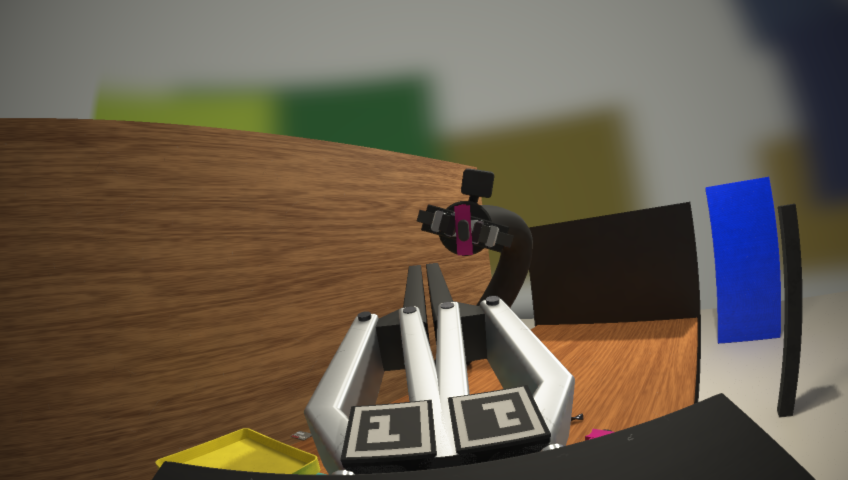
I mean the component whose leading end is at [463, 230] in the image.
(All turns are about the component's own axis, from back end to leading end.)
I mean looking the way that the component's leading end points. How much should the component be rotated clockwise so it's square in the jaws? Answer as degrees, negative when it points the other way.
-19

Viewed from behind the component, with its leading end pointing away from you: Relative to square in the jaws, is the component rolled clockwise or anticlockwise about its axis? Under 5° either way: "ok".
clockwise

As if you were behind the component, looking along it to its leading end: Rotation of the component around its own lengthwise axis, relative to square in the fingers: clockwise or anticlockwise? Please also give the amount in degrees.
clockwise, 19°
